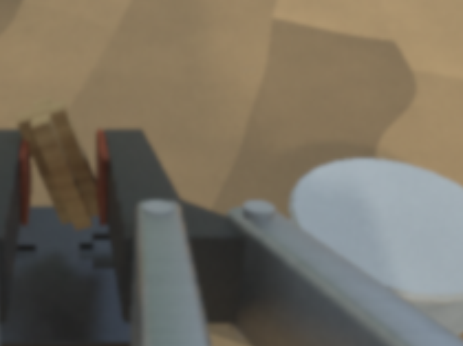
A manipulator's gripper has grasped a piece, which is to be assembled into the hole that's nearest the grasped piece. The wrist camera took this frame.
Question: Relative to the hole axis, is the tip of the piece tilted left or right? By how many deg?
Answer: 18 deg right

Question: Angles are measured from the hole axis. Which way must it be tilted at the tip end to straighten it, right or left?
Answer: left

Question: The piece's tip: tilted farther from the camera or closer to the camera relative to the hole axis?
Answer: closer

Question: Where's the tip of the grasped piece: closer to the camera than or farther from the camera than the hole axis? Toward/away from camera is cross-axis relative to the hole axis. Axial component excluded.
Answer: farther

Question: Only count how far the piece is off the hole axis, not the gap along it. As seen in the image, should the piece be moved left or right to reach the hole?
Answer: Right

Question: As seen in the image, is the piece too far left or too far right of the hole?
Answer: Too far left

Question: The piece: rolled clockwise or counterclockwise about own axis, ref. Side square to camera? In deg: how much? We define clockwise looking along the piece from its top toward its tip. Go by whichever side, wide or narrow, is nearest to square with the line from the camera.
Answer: 13 deg clockwise
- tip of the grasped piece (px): (83, 213)
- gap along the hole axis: 10.4 mm
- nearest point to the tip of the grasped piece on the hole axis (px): (103, 218)
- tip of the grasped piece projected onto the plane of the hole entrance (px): (83, 245)
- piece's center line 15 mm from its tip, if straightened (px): (83, 163)
